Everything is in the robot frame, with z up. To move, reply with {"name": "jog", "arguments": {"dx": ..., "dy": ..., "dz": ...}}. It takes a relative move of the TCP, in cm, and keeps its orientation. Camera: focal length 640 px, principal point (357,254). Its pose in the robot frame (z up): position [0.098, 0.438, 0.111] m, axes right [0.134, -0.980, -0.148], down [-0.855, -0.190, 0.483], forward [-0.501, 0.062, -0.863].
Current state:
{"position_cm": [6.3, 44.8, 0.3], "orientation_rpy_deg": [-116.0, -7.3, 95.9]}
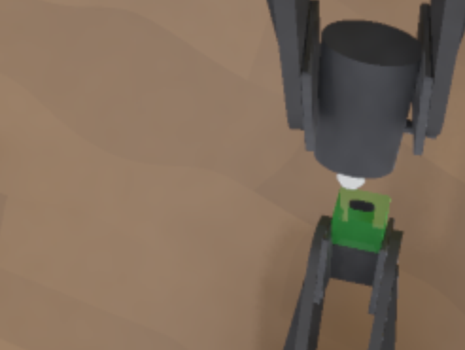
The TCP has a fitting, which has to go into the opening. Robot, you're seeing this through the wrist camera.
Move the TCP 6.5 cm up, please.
{"name": "jog", "arguments": {"dx": 0.0, "dy": 0.0, "dz": 6.5}}
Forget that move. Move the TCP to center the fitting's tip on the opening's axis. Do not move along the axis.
{"name": "jog", "arguments": {"dx": -0.1, "dy": -0.3, "dz": 0.2}}
